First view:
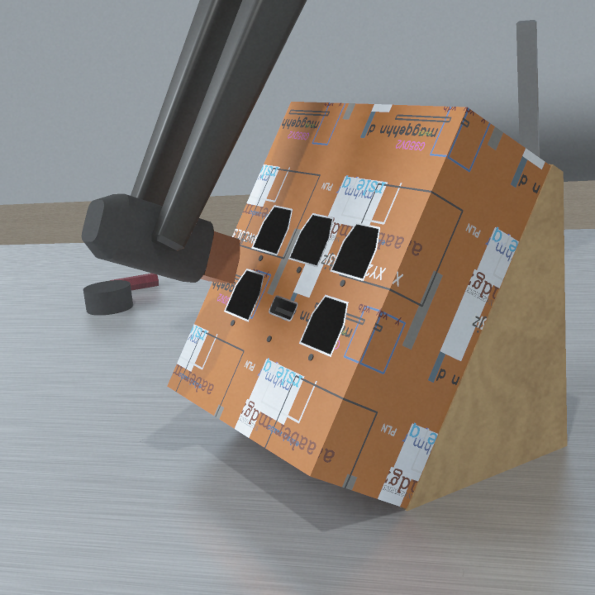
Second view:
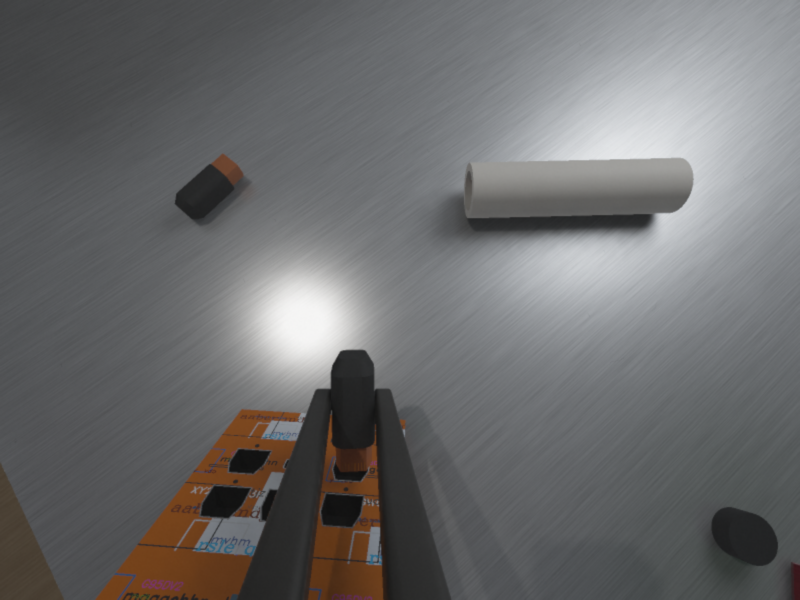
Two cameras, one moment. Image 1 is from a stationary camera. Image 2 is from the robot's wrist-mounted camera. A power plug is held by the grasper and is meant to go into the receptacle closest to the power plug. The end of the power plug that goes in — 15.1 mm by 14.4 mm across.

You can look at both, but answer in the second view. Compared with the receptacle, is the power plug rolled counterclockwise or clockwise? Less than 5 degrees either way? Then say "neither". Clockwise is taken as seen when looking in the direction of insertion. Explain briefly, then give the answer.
Across its tip, its midline runs from (336,462) to (371,460)
Matched to the receptacle, that would run from (336,460) to (371,462)
So it's rolled about 8° counterclockwise
Answer: Counterclockwise
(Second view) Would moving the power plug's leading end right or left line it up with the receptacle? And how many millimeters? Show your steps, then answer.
Tip at (354,461), receptacle at (350,468)
Gap along the axis ≈ 10.1 mm
Pushed straight in, it lands at (353,480)
Its miss has a component of 3.1 px right
Scale that way ≈ 2.27 px/mm
Offset = 3.1 / 2.27 = 1.4 mm
Answer: Left, 1.4 mm
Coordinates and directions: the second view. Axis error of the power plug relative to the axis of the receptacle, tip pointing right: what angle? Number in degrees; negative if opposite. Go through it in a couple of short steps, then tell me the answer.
Tip at (354,461)
30 mm back along its center line: (353,395)
If it were straight, that would be at (354,400)
The difference has a component of 1.7 px left
At about 2.46 px/mm, that's 1.7 / 2.46 = 0.7 mm
Its tail end leans asin(0.7 / 30) = 1° that way, so its tip points right
Answer: +1
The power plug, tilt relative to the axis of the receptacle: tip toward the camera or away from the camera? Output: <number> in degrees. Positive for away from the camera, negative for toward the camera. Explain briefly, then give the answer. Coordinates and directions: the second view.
If it were straight, the power plug would be seen about 49° from end-on
It's seen about 57° from end-on
Its tail end leans 57 - 49 = 8° away from the camera, so its tip points toward the camera
Answer: -8
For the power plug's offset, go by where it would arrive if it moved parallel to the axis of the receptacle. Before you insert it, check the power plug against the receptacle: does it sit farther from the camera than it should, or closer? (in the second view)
Closer
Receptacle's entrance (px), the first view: (245,294)
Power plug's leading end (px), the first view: (226,260)
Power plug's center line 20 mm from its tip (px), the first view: (173,245)
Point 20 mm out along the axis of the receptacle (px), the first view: (195,271)
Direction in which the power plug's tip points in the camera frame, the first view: [0.78, 0.22, 0.59]
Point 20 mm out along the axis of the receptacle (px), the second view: (351,430)
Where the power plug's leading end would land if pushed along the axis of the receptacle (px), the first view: (250,272)
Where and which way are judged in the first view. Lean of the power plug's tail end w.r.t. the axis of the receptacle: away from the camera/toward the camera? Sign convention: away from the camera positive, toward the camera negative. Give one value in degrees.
-3
